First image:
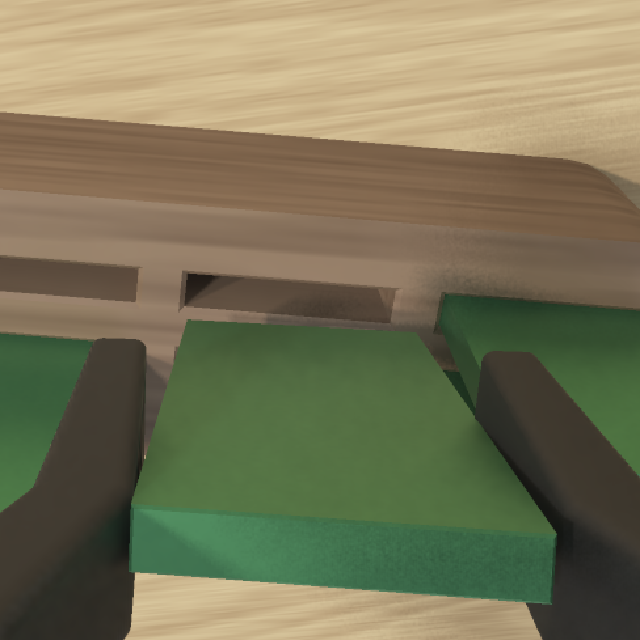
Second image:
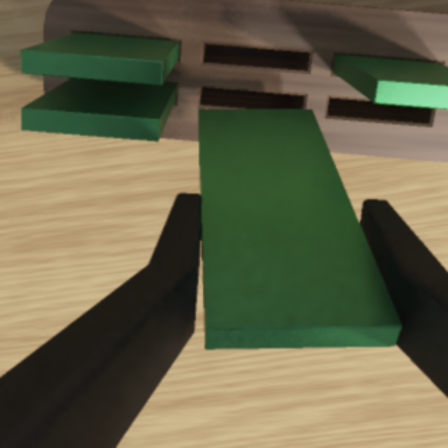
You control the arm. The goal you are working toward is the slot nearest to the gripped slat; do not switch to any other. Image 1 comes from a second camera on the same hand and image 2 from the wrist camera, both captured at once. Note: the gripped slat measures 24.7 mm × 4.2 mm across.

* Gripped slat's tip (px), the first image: (299, 344)
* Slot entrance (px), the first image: (289, 300)
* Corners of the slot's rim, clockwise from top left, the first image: (187, 275), (396, 292), (390, 326), (183, 308)
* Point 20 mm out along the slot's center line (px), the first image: (305, 393)
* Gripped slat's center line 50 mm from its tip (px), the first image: (334, 528)
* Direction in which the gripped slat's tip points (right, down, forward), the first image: [0.09, -0.06, 0.99]
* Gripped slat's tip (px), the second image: (254, 116)
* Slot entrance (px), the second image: (251, 100)
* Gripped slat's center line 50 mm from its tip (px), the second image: (297, 312)
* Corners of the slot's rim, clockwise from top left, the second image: (200, 87), (305, 95), (302, 114), (199, 105)
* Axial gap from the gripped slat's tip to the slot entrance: 1.19 cm
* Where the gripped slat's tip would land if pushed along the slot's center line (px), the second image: (251, 104)
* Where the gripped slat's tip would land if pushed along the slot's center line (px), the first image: (290, 293)

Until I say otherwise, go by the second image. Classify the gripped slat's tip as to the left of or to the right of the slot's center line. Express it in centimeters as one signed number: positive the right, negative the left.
-0.01

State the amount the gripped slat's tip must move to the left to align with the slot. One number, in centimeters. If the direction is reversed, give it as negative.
-0.01

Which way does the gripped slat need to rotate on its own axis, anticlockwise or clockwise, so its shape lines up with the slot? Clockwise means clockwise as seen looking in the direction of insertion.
Clockwise

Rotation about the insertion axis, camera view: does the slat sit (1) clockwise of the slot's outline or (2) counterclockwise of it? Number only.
2

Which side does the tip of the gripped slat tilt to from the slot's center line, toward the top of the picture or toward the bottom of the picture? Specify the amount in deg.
Up, 17°

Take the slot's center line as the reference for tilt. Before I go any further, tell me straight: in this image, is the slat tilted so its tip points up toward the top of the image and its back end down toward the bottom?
Yes

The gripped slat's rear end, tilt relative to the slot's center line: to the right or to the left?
Right

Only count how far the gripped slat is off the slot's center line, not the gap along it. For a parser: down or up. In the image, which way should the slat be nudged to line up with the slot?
up

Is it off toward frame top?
No
